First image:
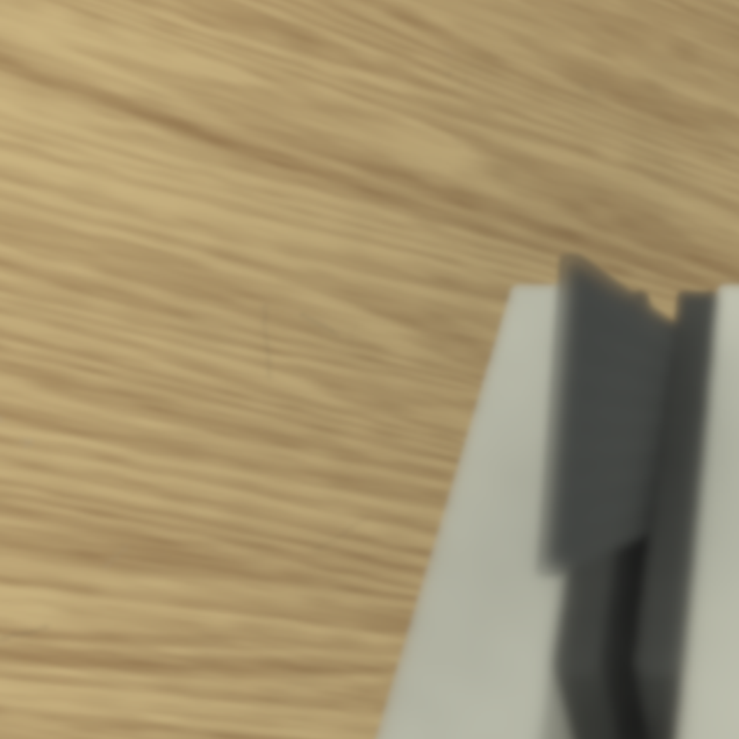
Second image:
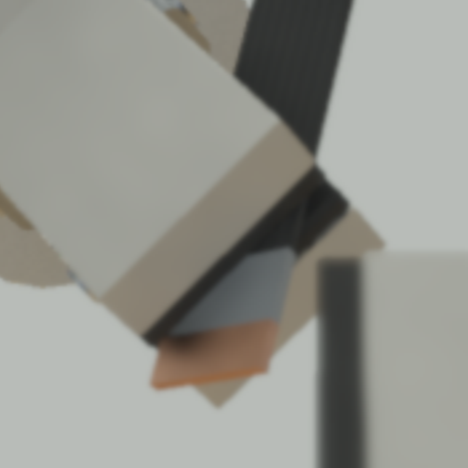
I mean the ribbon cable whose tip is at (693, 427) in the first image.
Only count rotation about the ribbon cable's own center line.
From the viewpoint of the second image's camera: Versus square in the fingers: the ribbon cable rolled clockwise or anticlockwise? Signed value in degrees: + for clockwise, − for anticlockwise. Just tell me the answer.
-4
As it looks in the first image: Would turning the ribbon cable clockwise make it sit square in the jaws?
No
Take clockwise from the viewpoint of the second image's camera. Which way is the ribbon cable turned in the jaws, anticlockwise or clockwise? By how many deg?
4° anticlockwise
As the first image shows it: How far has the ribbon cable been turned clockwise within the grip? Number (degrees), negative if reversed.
+4
